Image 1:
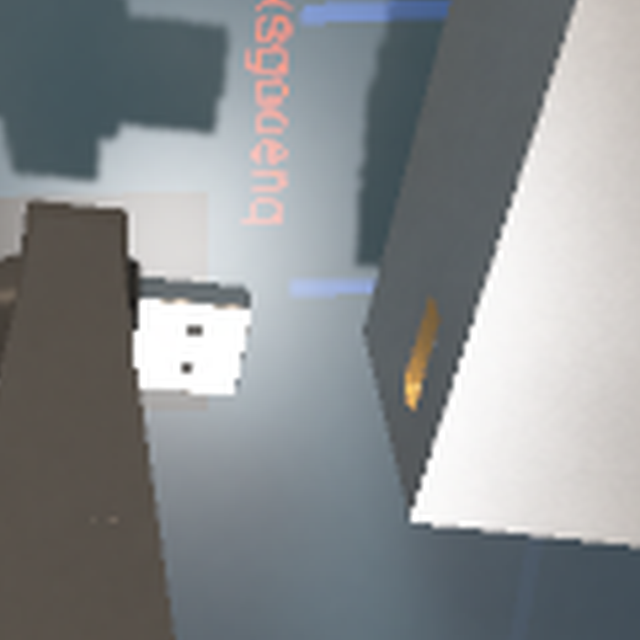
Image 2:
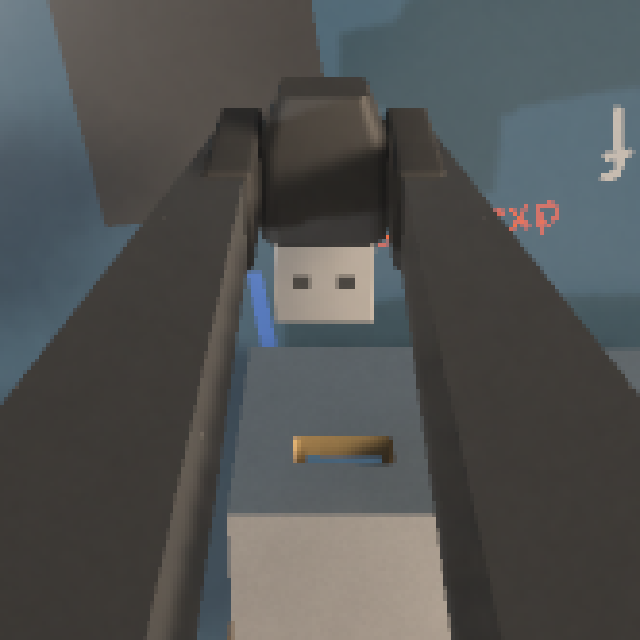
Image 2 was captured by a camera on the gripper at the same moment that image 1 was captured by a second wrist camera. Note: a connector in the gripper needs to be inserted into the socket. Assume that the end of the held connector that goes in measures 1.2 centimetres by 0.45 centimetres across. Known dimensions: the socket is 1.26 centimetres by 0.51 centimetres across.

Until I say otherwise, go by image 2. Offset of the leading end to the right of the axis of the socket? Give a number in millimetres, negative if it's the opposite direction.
-3
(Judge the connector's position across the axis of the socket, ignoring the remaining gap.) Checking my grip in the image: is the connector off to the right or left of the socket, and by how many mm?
Left, 3 mm
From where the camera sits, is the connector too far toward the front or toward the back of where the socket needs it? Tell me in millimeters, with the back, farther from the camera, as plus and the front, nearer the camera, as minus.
+2 mm
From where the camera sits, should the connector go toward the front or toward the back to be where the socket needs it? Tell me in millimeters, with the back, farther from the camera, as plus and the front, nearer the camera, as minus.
-2 mm
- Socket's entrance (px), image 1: (421, 353)
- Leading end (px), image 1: (241, 342)
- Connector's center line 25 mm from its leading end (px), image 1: (15, 318)
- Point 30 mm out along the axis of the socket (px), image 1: (141, 324)
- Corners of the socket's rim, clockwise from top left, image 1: (430, 292), (440, 320), (412, 414), (403, 384)
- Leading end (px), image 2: (323, 313)
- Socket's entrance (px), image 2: (344, 449)
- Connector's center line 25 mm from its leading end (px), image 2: (323, 124)
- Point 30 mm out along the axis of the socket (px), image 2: (346, 240)
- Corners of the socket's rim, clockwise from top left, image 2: (295, 436), (392, 436), (395, 463), (294, 463)
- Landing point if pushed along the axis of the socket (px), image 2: (323, 437)
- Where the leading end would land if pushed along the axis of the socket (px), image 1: (411, 360)
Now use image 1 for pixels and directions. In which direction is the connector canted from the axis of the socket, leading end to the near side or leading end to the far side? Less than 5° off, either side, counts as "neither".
neither
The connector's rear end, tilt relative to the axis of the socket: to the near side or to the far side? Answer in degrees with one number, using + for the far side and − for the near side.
0
